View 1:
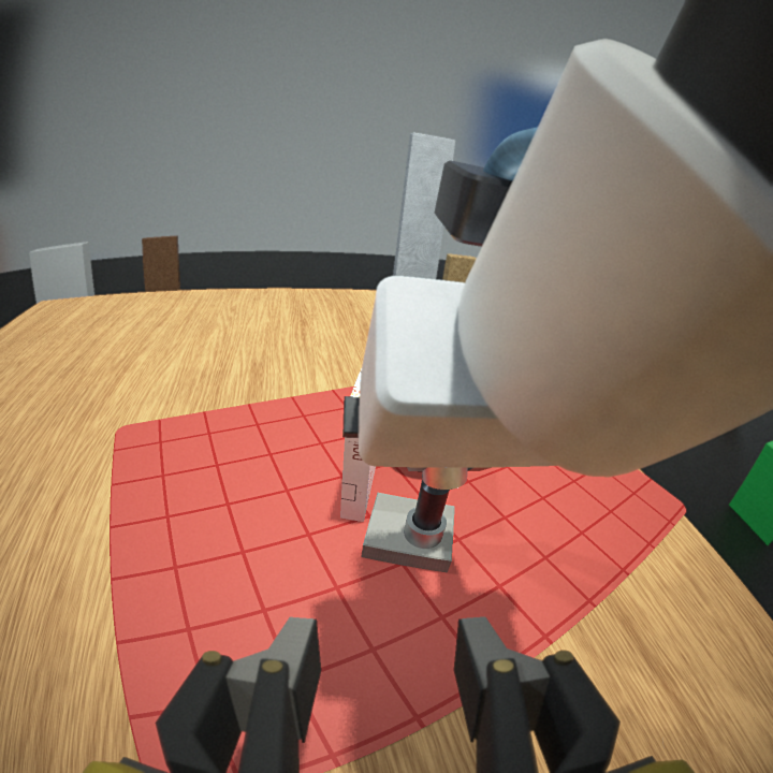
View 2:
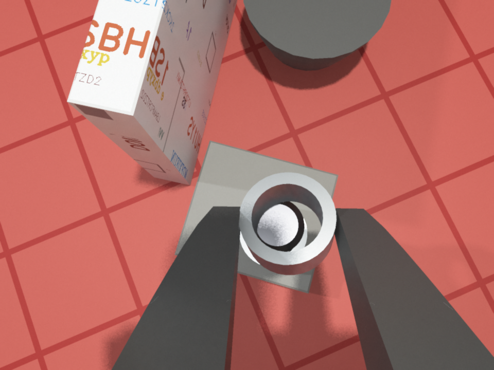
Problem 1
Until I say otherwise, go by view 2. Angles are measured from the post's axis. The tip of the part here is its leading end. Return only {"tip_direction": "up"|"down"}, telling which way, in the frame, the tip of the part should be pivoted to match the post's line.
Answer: {"tip_direction": "up"}

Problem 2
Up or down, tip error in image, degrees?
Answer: Down 12°

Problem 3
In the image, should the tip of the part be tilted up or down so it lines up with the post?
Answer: up

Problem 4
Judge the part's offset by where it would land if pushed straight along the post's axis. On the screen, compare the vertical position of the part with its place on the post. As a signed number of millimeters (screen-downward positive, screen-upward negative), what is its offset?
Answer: +2.3 mm

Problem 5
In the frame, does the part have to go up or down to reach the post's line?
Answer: It has to go up in the frame.

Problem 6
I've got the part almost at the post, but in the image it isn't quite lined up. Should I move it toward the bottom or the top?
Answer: top

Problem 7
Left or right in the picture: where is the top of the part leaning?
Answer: Left

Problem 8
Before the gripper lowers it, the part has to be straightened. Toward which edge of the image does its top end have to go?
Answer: Right

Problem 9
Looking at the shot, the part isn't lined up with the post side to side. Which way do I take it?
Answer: Left

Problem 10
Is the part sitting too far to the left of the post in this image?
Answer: No
